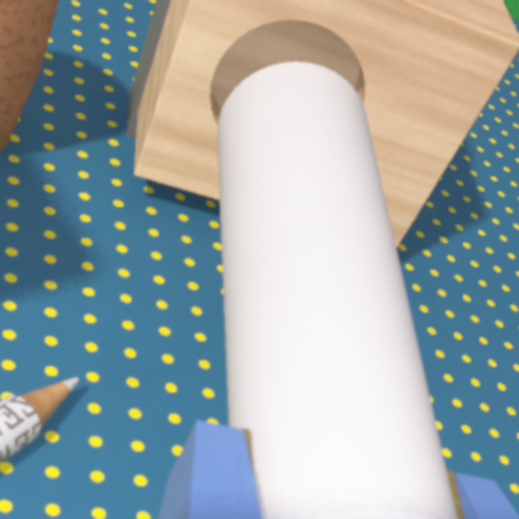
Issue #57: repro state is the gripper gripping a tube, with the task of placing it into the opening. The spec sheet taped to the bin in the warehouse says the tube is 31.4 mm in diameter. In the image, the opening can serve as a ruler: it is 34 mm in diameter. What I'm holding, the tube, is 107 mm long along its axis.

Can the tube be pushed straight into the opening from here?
Yes. It's lined up and straight, so guide it straight in.
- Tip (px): (292, 134)
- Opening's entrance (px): (287, 97)
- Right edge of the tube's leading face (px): (366, 122)
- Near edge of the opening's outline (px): (277, 20)
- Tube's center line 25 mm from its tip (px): (302, 207)
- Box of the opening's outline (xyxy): [210, 19, 365, 164]
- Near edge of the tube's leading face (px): (283, 63)
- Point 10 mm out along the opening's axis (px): (291, 122)
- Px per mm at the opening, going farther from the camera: 4.2
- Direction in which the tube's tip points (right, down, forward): [-0.07, -0.78, 0.62]
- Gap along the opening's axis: 1.40 cm
